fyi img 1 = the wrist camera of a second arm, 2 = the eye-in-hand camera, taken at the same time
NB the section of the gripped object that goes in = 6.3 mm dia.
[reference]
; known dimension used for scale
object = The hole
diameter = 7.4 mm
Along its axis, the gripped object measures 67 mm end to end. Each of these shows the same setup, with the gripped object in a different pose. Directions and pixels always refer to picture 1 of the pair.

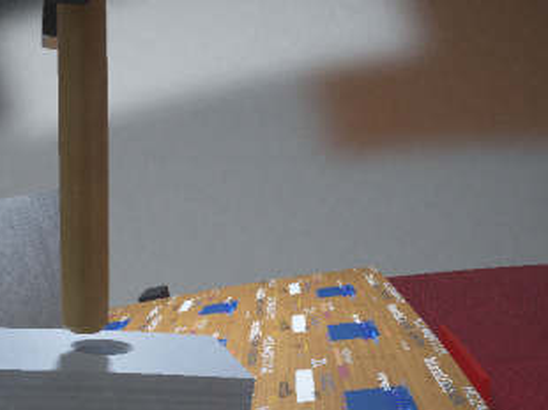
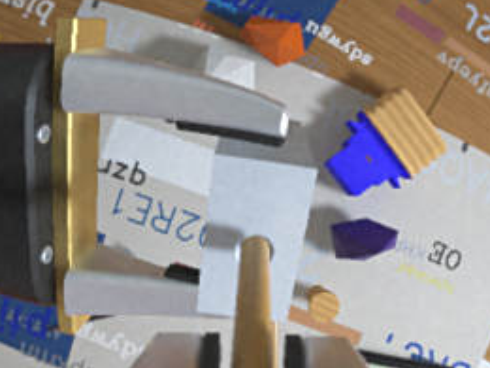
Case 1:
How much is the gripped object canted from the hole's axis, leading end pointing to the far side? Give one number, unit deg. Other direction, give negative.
0
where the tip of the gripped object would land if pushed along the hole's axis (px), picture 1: [85, 346]

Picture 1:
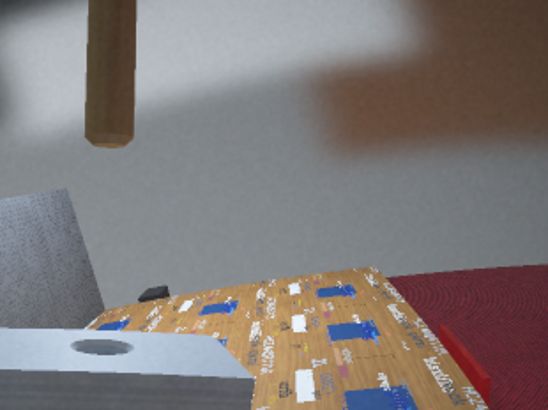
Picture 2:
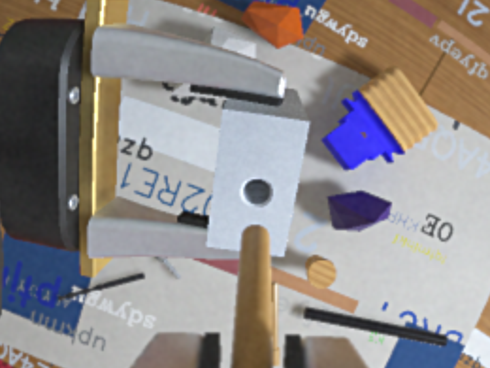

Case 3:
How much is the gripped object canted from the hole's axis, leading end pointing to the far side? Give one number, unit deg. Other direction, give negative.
0
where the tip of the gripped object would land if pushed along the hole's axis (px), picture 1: [102, 346]

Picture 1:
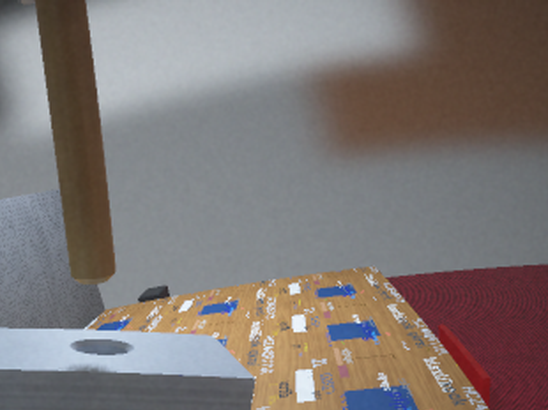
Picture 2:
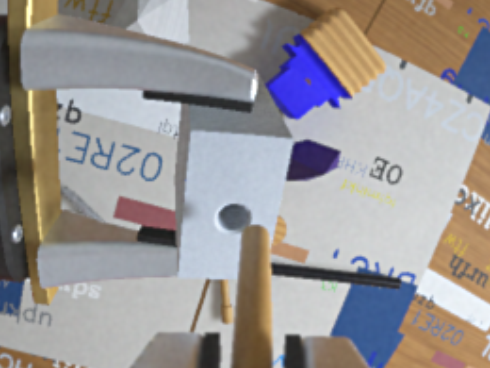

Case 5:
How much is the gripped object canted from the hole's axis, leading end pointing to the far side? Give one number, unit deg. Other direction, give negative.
10
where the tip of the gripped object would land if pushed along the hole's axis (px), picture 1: [92, 339]
